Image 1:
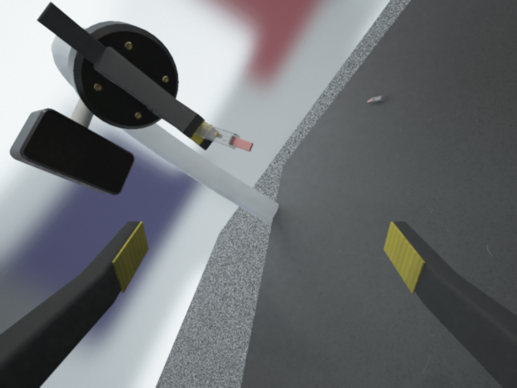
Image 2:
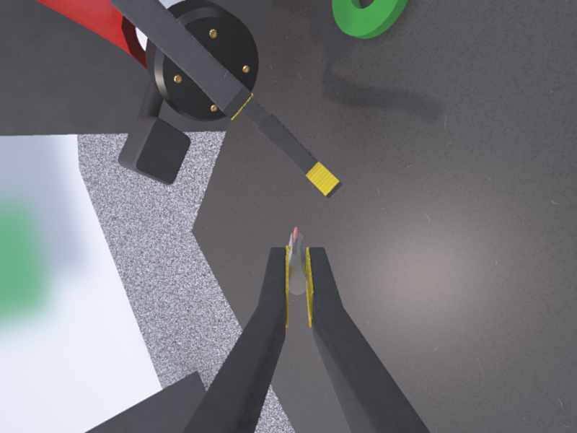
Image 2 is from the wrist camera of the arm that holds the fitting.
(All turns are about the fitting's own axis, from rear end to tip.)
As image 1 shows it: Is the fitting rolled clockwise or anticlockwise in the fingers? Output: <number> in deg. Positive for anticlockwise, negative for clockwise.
+12
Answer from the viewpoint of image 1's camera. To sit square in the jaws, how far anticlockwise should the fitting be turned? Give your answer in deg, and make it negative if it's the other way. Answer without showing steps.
-12
